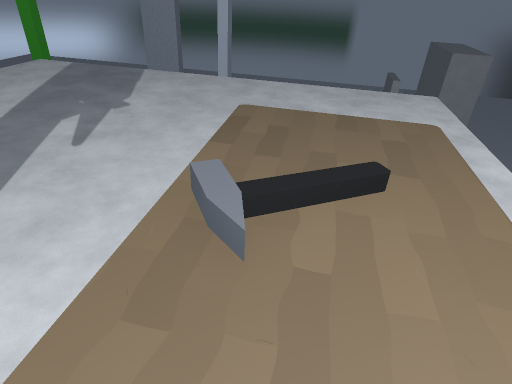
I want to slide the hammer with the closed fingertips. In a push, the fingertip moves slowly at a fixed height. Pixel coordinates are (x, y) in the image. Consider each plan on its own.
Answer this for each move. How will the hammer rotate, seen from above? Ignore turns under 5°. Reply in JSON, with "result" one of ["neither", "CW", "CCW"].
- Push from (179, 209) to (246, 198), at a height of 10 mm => {"result": "neither"}
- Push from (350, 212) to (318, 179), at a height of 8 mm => {"result": "CCW"}
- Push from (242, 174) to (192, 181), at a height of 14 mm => {"result": "CCW"}
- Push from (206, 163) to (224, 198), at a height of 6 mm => {"result": "neither"}
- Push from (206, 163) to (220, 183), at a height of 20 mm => {"result": "neither"}
